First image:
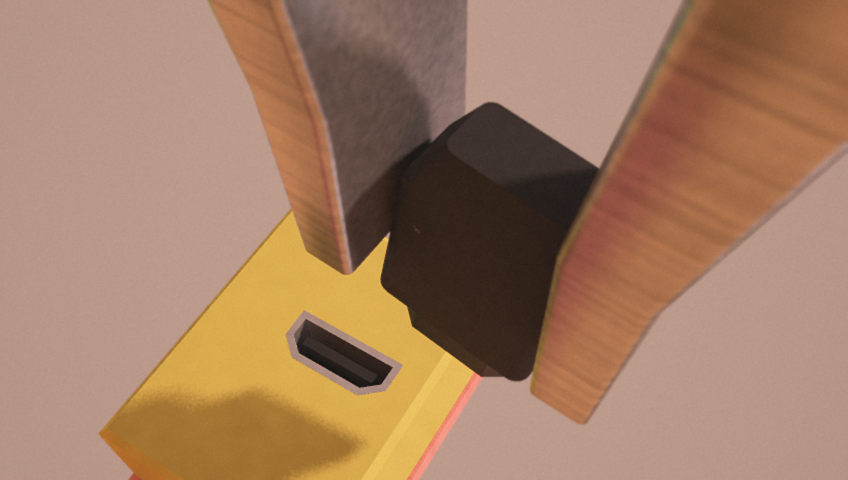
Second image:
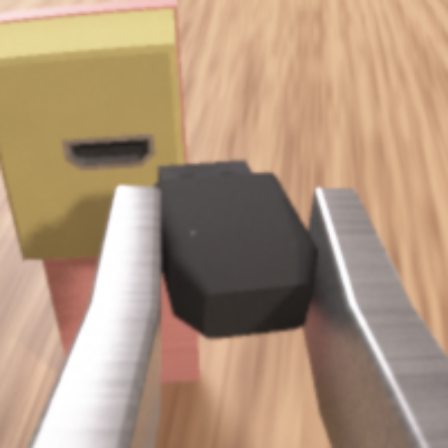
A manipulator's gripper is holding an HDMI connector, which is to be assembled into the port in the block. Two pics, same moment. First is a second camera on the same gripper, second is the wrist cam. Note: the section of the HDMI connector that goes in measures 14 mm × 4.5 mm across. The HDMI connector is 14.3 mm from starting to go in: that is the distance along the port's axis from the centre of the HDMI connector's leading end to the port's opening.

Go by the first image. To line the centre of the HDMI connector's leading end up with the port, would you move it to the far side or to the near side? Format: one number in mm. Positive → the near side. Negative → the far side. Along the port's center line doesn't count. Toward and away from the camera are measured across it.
-7
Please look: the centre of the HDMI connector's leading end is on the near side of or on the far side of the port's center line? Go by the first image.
Near side
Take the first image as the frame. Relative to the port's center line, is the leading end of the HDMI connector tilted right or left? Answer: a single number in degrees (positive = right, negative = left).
-10
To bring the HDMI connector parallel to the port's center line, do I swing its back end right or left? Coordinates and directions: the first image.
Left
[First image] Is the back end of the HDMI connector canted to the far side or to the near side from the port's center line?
Near side
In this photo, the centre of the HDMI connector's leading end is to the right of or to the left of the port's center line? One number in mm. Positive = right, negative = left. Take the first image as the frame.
15
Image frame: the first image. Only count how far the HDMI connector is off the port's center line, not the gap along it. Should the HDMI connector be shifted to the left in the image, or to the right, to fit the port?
It should be shifted to the left.
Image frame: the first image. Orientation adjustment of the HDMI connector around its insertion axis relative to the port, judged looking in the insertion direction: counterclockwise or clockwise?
counterclockwise
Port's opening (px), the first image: (338, 356)
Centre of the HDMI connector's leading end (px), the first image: (456, 338)
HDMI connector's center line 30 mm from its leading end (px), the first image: (518, 189)
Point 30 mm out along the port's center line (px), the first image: (307, 227)
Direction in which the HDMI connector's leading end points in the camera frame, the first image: [-0.15, 0.52, 0.84]
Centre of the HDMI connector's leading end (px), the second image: (201, 174)
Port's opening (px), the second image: (109, 153)
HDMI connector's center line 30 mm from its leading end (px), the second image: (249, 293)
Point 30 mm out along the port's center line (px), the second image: (97, 263)
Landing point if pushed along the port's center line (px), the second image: (197, 128)
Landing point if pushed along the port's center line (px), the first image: (456, 390)
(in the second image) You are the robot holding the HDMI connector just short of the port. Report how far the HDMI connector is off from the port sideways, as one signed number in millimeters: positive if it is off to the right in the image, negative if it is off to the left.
+15 mm
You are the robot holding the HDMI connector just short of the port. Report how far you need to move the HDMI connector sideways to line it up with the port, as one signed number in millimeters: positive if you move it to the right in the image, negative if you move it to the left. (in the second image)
-15 mm
